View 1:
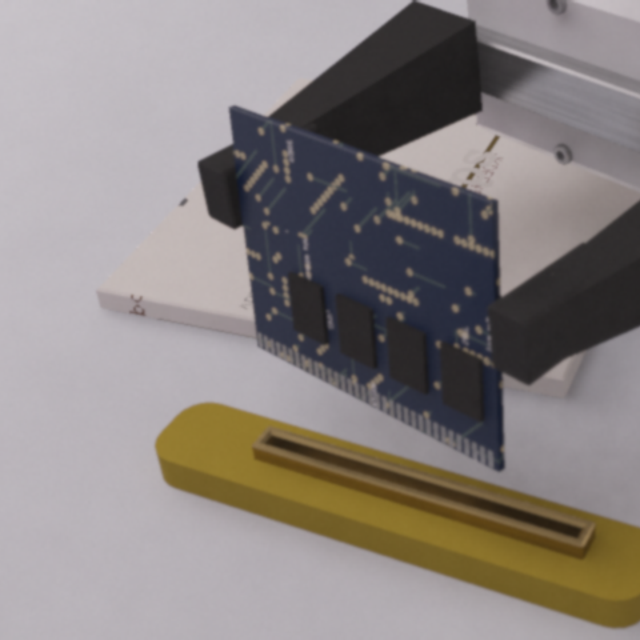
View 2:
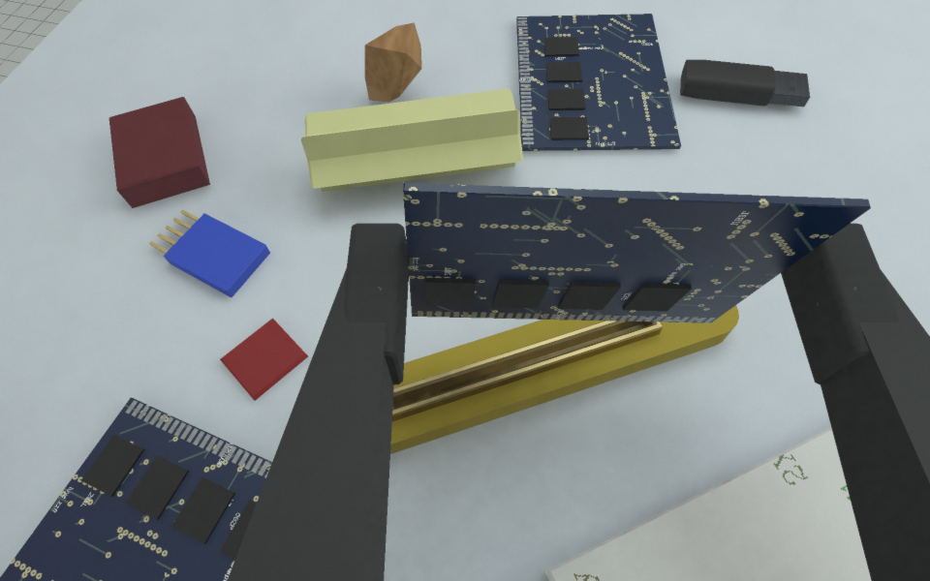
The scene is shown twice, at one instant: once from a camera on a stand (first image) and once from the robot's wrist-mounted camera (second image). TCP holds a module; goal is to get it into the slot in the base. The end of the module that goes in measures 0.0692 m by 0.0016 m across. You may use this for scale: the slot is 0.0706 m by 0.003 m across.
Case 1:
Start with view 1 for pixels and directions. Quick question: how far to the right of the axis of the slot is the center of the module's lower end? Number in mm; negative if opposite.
-7

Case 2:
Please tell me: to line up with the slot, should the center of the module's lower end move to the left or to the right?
right

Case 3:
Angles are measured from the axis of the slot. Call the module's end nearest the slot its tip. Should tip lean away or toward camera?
away

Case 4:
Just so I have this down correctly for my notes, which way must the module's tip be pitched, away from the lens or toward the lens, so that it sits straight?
Away

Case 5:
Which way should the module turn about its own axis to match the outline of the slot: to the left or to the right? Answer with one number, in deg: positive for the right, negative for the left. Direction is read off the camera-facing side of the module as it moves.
18

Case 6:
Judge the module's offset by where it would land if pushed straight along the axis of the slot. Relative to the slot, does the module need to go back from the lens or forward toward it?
Forward toward the lens, 4 mm.

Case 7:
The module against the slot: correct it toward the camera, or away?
toward the camera

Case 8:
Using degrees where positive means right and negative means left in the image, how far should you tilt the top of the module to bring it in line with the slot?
-2°

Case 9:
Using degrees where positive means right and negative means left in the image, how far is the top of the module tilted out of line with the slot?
2°
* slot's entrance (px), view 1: (417, 481)
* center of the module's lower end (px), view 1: (372, 404)
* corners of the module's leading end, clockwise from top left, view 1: (261, 350), (268, 347), (499, 466), (493, 470)
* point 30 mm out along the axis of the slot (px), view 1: (405, 367)
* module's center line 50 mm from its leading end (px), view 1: (353, 165)
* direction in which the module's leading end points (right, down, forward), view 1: [0.01, 0.88, 0.48]
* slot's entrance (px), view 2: (525, 358)
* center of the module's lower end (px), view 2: (563, 316)
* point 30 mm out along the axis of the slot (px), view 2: (532, 303)
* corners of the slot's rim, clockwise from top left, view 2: (390, 396), (648, 313), (653, 323), (393, 407)
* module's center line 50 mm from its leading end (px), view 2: (635, 205)
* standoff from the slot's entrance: 18 mm
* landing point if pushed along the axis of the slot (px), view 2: (555, 348)
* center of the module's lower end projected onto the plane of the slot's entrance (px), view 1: (380, 471)

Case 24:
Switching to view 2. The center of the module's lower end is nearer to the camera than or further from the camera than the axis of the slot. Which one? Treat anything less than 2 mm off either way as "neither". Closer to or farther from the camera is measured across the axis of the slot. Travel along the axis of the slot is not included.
further

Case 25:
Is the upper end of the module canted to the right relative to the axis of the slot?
yes

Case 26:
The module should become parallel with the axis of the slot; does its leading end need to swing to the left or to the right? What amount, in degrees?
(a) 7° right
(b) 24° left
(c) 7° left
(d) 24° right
a

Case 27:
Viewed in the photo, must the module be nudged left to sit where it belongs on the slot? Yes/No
Yes

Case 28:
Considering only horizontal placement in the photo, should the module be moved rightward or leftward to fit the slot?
It should be moved leftward.

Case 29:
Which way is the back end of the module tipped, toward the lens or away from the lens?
Toward the lens

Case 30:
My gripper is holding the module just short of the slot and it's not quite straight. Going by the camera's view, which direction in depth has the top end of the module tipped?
Toward the camera
